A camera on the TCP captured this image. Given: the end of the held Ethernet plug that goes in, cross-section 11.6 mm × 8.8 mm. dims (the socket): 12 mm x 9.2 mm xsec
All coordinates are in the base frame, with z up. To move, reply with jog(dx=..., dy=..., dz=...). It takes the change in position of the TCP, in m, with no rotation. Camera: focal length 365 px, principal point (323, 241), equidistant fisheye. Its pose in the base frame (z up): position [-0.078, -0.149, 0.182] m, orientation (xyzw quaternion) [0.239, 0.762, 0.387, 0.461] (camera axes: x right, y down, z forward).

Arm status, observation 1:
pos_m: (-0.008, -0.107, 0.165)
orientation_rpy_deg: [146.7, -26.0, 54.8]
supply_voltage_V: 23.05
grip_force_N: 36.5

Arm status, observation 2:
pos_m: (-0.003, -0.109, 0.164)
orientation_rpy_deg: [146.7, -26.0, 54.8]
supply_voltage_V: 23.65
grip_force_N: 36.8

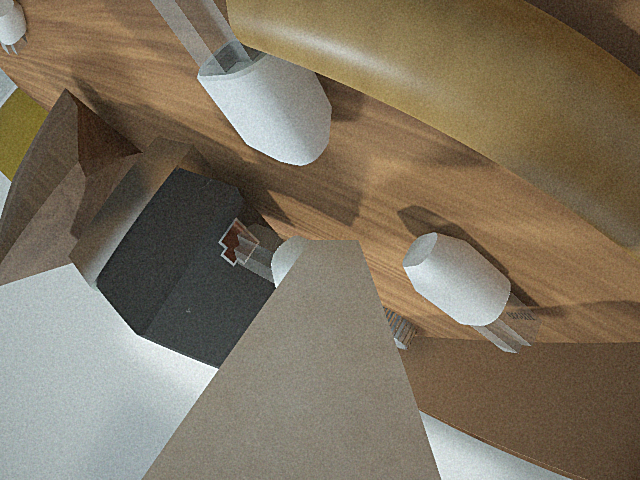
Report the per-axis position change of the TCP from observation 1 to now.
(0.005, -0.002, -0.001)
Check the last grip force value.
36.8 N
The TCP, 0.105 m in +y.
jog(dx=0.000, dy=0.105, dz=0.000)
